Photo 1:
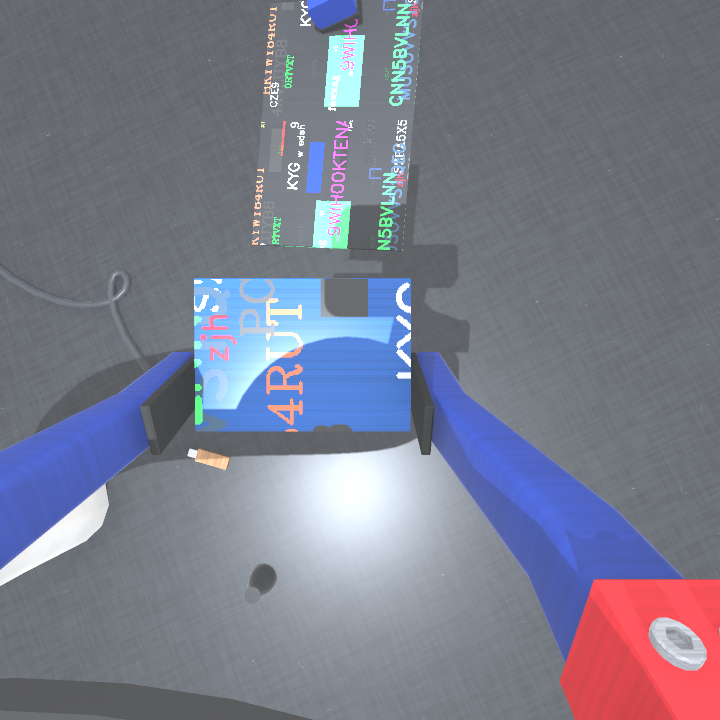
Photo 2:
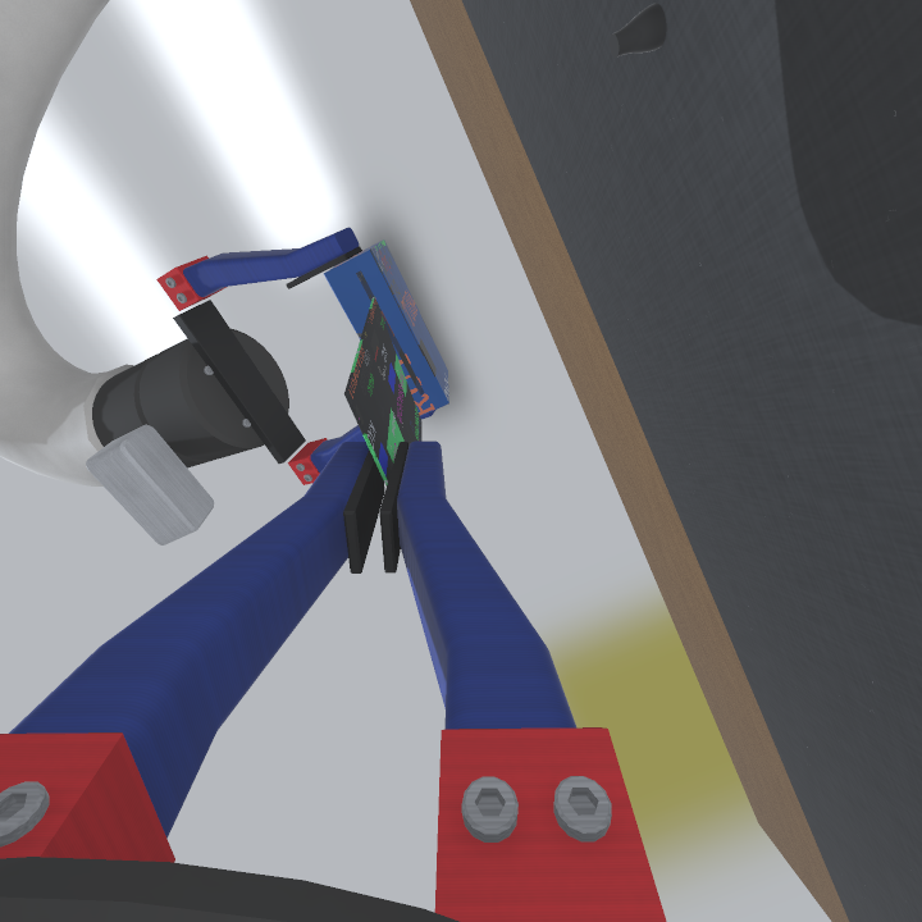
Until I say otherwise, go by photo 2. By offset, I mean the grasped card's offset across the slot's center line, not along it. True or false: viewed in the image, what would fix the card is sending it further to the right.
False

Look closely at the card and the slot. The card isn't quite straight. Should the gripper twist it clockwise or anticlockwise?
anticlockwise

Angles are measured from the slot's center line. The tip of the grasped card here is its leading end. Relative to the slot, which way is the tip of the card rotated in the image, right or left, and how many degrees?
Left, 4 degrees

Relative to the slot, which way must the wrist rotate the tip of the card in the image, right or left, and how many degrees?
Right, 4 degrees

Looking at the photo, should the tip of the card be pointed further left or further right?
It should be pointed further right.

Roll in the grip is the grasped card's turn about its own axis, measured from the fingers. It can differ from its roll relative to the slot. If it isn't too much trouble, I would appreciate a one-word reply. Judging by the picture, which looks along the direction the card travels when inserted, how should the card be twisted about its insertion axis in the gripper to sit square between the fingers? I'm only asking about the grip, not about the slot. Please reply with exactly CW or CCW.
CW

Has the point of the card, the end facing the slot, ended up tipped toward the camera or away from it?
Toward the camera

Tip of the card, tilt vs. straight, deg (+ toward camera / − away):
3°

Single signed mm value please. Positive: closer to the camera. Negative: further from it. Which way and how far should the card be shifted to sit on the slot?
6

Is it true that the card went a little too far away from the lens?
Yes

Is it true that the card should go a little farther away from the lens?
No
